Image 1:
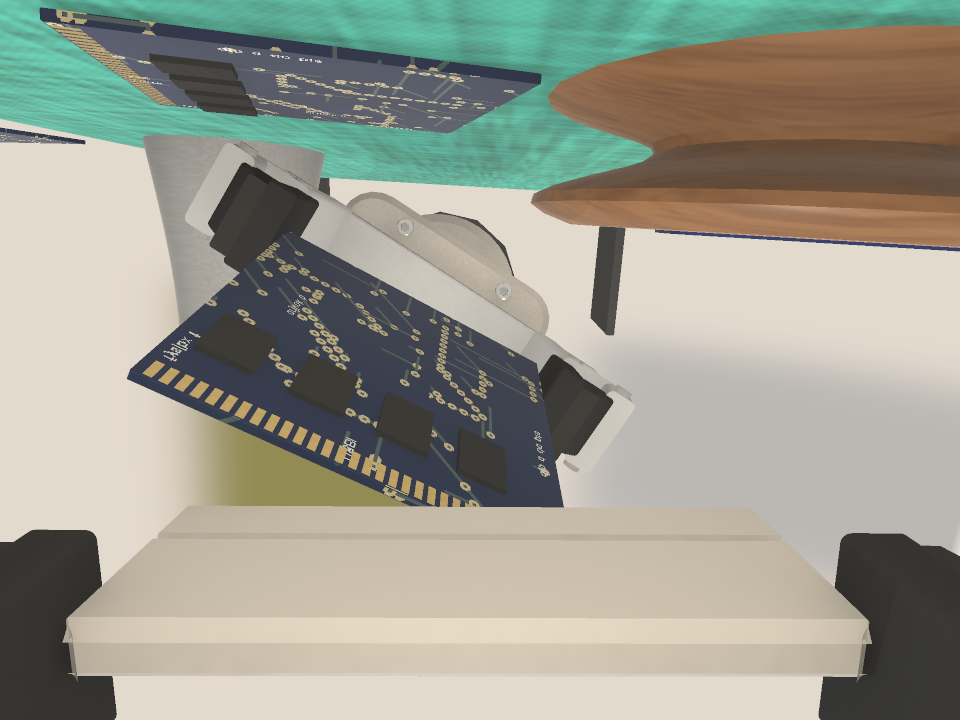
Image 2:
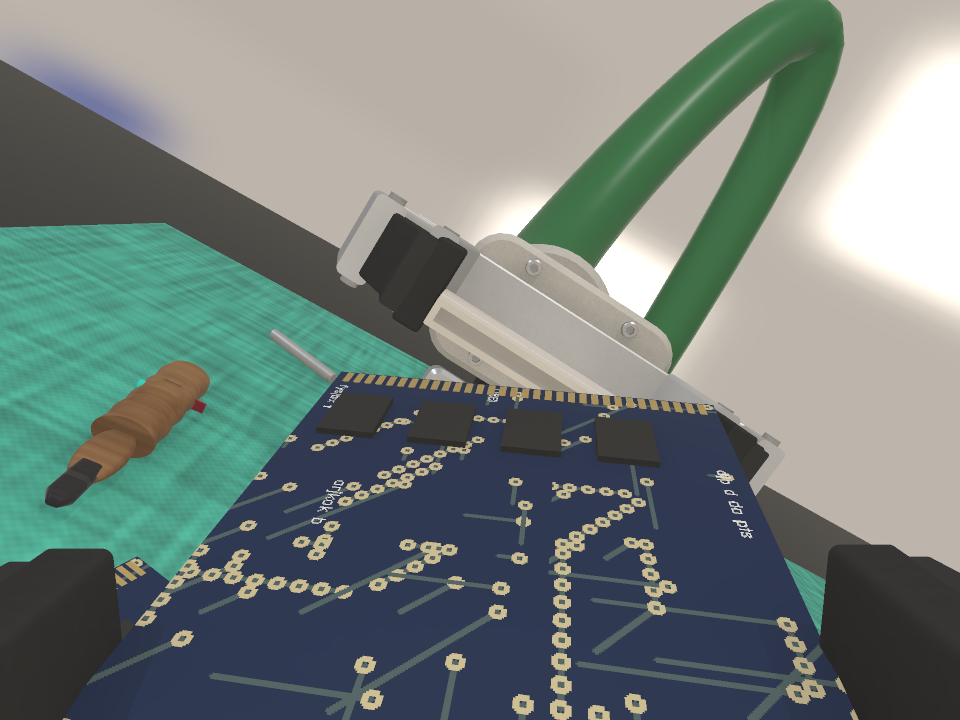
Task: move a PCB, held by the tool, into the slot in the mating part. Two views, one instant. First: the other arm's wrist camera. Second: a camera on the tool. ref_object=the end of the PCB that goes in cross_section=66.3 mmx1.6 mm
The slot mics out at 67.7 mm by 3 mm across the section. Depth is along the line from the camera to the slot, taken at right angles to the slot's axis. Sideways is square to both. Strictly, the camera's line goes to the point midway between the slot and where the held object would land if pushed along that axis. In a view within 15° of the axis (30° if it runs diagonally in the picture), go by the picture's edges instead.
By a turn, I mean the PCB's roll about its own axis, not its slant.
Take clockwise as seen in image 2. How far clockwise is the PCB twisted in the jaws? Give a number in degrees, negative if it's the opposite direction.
2
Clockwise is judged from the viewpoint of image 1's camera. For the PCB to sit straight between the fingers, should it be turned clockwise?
Yes
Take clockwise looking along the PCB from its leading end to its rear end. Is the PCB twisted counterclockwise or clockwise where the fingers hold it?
Counterclockwise
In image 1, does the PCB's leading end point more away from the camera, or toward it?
Toward
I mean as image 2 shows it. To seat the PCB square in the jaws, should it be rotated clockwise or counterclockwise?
Counterclockwise
